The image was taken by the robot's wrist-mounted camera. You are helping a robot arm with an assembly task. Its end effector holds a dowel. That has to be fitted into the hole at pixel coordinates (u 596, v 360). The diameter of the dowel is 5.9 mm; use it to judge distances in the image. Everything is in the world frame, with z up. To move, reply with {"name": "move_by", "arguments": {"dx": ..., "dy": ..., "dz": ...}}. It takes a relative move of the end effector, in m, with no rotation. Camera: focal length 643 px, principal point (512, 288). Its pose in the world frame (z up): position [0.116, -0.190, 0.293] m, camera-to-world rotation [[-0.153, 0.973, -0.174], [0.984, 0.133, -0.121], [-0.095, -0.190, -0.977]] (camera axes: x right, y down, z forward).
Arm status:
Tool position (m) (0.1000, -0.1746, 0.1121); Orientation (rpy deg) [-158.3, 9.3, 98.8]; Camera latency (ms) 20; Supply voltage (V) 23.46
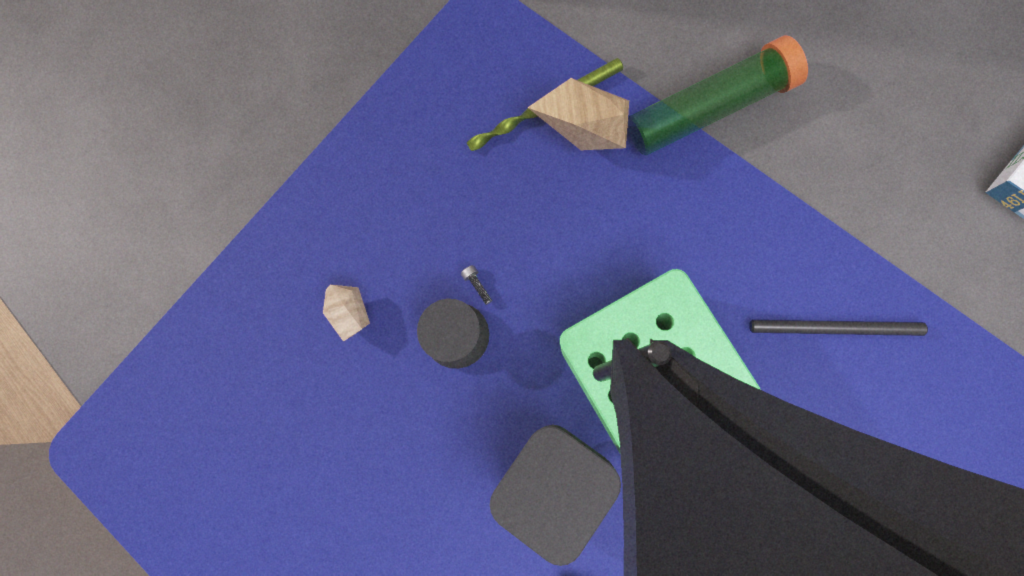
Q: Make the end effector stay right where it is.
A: {"name": "move_by", "arguments": {"dx": 0.0000, "dy": 0.0000, "dz": 0.0000}}

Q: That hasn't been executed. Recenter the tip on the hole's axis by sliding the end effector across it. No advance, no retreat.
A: {"name": "move_by", "arguments": {"dx": -0.0062, "dy": -0.0013, "dz": 0.0000}}
